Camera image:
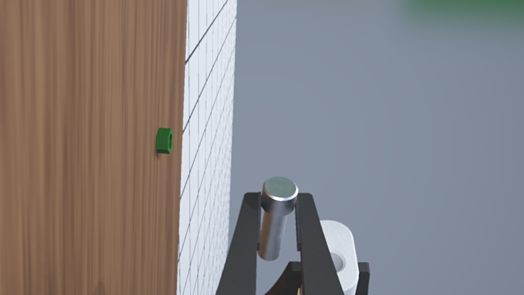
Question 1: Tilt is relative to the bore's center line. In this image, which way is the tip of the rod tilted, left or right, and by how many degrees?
Left, 6 degrees
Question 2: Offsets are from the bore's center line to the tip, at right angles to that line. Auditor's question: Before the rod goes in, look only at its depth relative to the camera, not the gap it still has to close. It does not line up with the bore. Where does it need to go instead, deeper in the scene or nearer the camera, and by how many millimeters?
Deeper in the scene, 4 mm
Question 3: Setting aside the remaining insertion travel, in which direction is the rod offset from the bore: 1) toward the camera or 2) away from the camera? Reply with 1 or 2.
1
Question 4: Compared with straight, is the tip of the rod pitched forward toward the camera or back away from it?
The tip is pitched forward toward the camera.
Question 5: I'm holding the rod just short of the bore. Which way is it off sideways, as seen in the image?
Left.
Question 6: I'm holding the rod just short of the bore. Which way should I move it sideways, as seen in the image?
Right.
